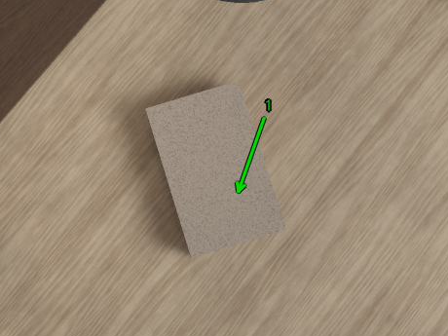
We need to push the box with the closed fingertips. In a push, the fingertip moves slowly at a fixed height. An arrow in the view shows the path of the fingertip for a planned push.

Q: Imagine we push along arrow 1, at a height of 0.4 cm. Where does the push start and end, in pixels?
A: From (264, 118) to (238, 191)

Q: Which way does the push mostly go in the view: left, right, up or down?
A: down

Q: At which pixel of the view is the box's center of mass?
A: (213, 169)

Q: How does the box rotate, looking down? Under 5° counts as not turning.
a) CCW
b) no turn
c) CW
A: c
